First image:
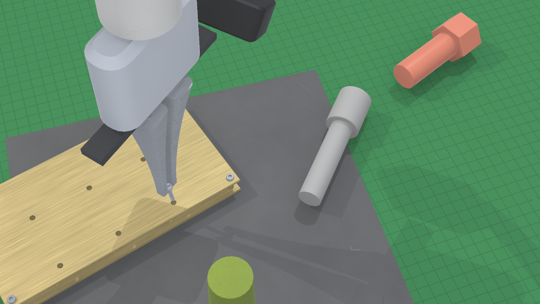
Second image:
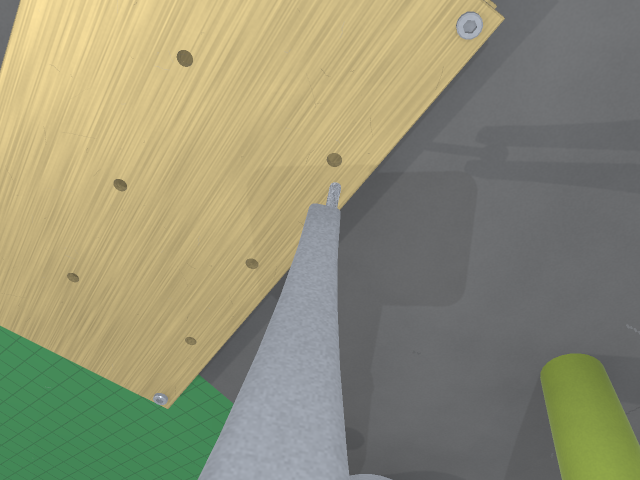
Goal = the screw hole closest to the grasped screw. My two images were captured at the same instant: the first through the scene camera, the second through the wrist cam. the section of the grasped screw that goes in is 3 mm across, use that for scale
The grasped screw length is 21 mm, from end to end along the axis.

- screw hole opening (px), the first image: (173, 202)
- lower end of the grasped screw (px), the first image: (172, 199)
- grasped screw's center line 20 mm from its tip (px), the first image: (168, 187)
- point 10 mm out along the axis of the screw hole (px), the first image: (172, 195)
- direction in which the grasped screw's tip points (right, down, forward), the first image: [0.04, 0.48, 0.88]
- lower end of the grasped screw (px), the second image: (335, 186)
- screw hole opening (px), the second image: (334, 160)
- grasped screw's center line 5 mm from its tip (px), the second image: (333, 198)
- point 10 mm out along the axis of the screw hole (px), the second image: (330, 177)
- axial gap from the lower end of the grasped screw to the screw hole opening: 10 mm
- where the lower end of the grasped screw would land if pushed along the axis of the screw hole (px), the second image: (339, 169)
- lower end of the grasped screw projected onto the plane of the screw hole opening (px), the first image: (173, 206)

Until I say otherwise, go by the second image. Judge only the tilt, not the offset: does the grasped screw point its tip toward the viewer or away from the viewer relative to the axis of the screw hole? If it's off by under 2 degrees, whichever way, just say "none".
toward

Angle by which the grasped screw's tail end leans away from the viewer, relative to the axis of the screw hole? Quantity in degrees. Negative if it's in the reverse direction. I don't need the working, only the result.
6

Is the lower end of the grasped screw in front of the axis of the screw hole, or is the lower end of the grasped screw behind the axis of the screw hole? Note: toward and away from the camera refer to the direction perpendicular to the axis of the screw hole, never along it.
behind

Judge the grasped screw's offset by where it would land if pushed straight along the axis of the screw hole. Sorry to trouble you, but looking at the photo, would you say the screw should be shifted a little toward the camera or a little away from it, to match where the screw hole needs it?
toward

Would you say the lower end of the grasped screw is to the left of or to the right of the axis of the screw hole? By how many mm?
right, 2 mm

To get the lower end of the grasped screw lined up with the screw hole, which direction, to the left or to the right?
left

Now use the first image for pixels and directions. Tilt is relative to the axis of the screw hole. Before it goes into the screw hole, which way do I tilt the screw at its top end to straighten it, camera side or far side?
Far side

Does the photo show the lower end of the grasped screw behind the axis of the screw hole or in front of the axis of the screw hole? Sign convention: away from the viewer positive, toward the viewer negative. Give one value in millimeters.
-3

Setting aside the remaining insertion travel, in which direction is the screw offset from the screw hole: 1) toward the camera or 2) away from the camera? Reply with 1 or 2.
1
